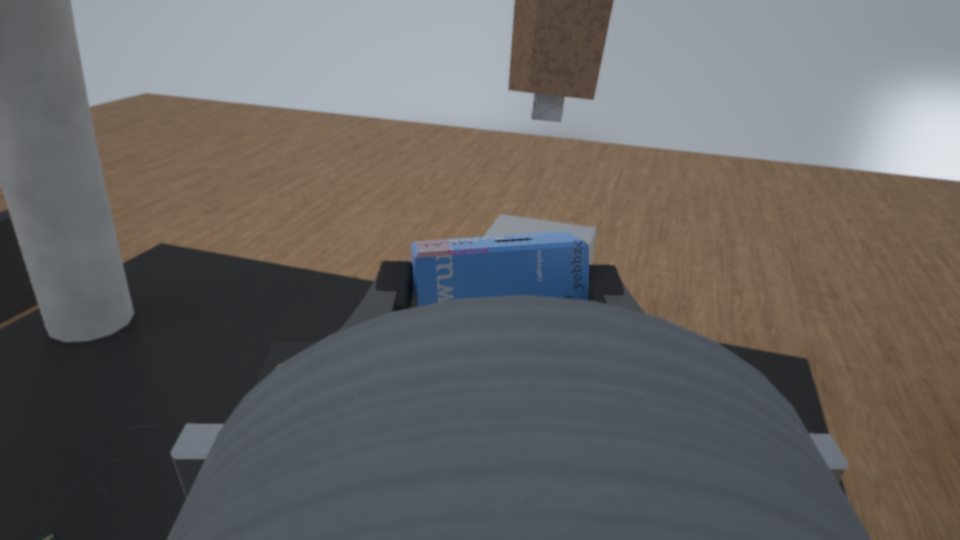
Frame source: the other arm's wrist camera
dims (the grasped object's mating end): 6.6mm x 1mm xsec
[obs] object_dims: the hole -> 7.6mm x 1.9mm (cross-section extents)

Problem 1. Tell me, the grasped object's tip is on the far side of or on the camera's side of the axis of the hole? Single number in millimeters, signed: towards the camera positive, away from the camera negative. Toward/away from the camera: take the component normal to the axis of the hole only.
-8

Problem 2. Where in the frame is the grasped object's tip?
(546, 120)

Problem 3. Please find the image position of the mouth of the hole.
(513, 240)

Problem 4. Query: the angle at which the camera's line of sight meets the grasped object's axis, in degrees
87.5°

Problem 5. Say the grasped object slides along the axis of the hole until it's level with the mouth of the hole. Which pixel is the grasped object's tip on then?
(547, 232)
